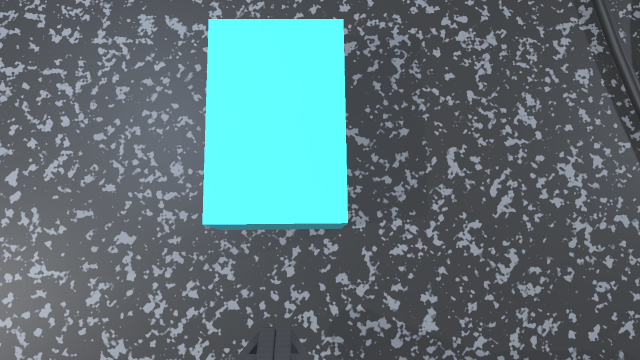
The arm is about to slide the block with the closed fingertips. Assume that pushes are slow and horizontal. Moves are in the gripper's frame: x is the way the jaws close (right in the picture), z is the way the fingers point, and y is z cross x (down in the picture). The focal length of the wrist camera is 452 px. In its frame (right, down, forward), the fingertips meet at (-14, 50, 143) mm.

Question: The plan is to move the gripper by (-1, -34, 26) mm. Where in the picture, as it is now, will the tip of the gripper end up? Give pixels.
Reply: (276, 202)

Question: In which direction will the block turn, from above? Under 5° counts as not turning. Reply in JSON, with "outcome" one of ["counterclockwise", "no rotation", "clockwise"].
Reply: {"outcome": "no rotation"}
